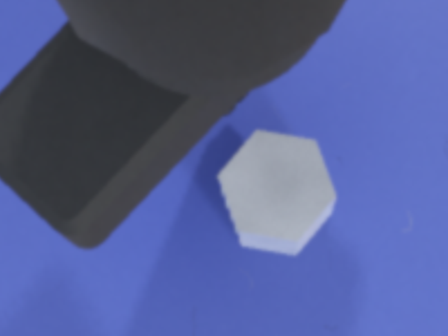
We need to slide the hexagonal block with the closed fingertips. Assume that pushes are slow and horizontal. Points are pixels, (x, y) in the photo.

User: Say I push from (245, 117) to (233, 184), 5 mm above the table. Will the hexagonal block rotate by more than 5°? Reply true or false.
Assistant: true
